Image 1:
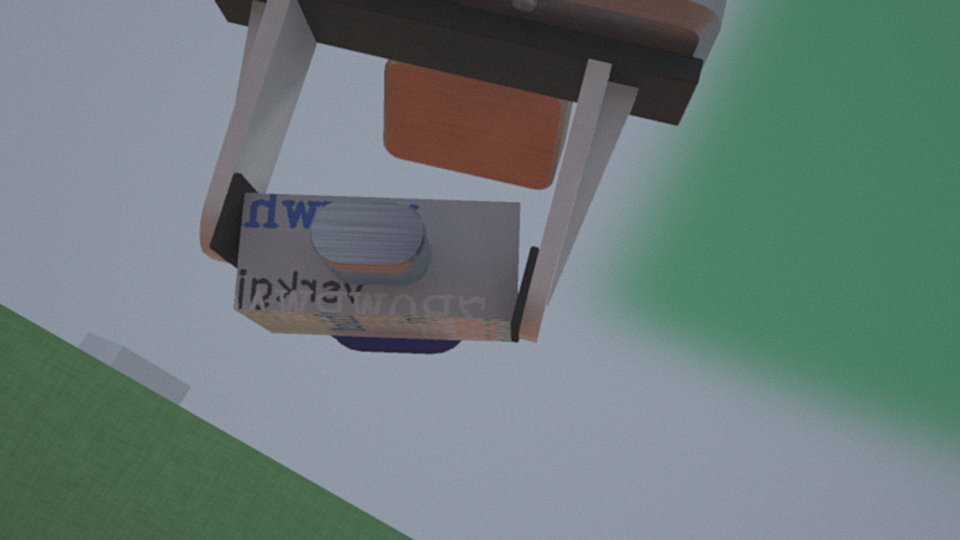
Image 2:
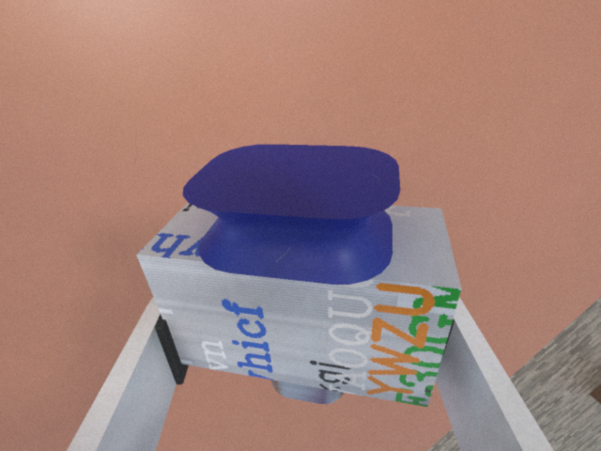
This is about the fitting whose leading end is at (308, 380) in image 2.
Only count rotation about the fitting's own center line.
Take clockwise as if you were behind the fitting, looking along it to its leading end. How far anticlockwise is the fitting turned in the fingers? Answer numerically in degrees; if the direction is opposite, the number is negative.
-13
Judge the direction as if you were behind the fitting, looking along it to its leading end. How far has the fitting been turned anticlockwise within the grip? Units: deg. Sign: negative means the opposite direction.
-13
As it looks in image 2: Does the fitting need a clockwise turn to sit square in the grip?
no
